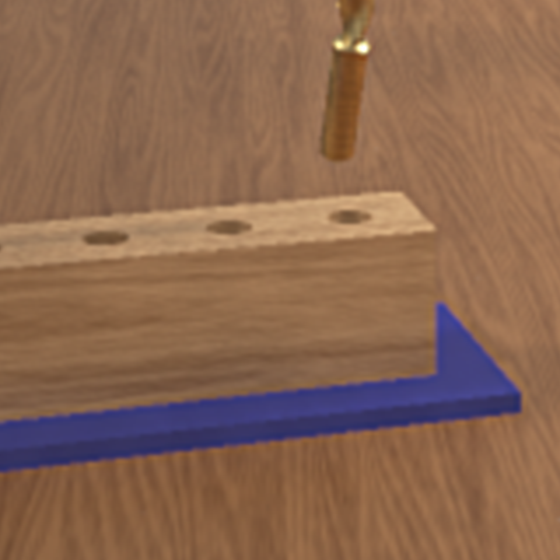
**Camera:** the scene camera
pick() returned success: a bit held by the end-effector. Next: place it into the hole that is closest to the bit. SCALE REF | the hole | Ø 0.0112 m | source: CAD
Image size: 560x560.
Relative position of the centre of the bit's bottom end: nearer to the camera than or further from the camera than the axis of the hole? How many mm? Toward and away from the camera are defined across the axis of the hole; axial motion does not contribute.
Hard to tell from this view: probably between 5.0 mm nearer and 7.0 mm further. I'd look again from closer, or from another side.
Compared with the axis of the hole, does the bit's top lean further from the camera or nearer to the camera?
nearer
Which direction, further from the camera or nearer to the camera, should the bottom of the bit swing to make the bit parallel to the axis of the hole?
nearer
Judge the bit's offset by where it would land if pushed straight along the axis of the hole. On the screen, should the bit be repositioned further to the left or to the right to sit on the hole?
It should be repositioned further to the right.
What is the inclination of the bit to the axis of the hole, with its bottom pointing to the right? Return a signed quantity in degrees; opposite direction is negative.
-7
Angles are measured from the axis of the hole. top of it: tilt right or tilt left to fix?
left
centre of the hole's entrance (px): [349, 217]
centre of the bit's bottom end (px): [336, 155]
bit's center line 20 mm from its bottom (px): [346, 82]
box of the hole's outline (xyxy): [326, 210, 372, 224]
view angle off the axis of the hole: 72 degrees
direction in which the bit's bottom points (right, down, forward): [-0.13, 0.83, 0.54]
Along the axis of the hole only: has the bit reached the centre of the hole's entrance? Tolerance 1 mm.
no
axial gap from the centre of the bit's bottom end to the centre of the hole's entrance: 16.2 mm
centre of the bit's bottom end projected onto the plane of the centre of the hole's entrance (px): [337, 219]
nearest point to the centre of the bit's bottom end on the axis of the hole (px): [348, 153]
